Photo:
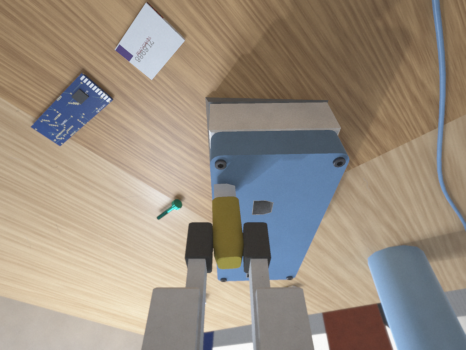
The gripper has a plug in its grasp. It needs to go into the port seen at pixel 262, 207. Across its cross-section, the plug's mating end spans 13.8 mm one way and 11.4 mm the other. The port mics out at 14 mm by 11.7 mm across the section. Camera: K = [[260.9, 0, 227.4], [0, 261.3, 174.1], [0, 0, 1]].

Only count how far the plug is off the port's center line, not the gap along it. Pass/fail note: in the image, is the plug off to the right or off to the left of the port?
Off to the left
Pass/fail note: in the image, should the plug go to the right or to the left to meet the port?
To the right
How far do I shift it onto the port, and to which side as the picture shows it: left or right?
21 mm to the right
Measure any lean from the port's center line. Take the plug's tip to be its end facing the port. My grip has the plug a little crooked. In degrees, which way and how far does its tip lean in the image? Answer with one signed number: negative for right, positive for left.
2°
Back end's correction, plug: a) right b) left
b
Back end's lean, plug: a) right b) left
a
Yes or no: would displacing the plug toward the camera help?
No
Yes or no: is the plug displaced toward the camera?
Yes
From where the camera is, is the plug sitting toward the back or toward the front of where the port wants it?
front
